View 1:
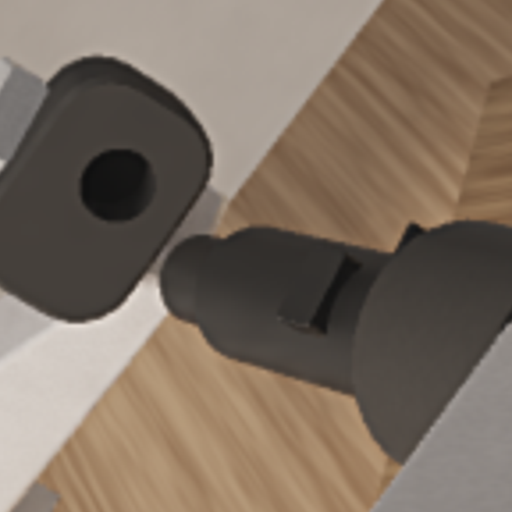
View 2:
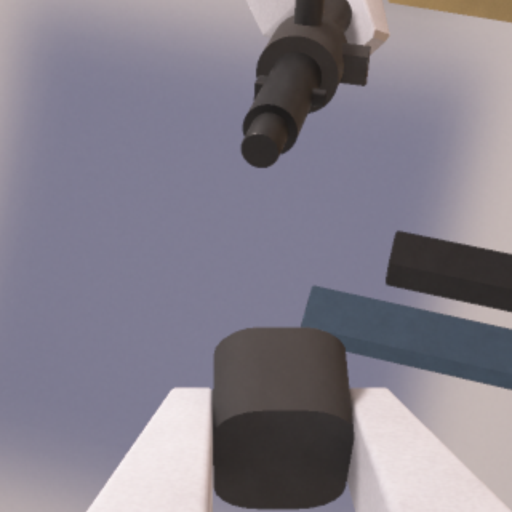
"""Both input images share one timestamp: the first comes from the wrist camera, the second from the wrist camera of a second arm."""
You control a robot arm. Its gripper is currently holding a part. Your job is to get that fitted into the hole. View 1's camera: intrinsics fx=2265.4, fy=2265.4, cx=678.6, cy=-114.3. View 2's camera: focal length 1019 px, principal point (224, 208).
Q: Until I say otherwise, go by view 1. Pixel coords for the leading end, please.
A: (196, 278)

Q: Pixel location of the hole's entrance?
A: (118, 185)

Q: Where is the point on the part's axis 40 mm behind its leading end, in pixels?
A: (433, 340)

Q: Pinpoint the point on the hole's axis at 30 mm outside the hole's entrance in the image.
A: (148, 244)

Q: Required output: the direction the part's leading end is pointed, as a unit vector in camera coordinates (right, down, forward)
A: [-0.66, 0.00, 0.75]

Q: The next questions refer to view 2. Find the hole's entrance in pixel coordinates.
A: (283, 388)

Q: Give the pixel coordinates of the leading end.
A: (259, 151)

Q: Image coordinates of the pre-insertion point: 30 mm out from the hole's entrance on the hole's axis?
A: (277, 255)

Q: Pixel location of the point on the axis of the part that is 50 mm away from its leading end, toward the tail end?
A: (301, 67)

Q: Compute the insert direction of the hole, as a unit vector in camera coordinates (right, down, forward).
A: [0.00, 0.72, -0.69]

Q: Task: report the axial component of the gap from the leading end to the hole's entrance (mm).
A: 64 mm

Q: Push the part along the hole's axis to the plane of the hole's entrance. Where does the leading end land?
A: (268, 402)

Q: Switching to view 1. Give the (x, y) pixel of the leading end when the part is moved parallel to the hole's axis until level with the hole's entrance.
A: (121, 146)

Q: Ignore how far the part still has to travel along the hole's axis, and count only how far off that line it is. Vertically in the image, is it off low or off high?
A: High

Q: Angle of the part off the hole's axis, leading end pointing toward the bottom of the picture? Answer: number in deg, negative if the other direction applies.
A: 4.3

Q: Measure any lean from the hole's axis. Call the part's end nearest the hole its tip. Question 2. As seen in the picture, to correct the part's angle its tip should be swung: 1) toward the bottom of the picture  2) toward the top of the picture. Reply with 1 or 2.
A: 2

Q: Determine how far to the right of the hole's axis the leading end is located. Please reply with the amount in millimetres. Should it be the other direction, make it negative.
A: 1

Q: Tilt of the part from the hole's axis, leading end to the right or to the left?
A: left

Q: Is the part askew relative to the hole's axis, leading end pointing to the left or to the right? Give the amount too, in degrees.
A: left, 21.2 deg
